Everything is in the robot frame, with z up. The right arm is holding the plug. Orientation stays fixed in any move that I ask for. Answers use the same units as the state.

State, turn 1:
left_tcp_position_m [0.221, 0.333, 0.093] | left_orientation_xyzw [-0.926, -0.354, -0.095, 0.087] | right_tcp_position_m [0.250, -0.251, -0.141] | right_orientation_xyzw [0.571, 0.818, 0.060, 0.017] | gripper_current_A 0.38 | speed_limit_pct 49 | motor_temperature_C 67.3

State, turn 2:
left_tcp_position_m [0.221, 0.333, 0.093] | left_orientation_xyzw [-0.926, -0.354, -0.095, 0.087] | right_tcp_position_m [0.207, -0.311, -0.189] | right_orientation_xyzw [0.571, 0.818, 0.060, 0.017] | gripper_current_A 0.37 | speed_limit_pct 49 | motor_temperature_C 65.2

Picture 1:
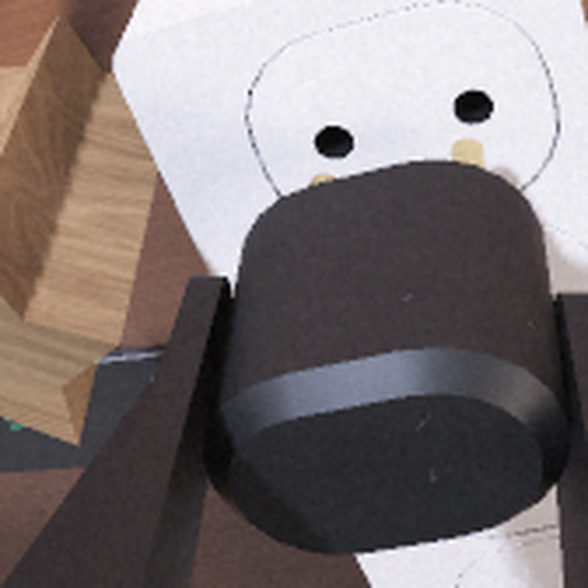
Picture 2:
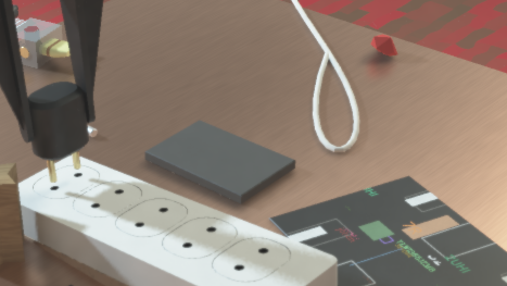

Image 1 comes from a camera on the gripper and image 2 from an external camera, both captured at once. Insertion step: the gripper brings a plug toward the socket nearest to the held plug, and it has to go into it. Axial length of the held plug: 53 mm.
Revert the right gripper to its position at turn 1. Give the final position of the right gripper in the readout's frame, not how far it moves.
[0.250, -0.251, -0.141]
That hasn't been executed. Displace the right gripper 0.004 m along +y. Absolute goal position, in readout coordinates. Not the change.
[0.207, -0.307, -0.189]
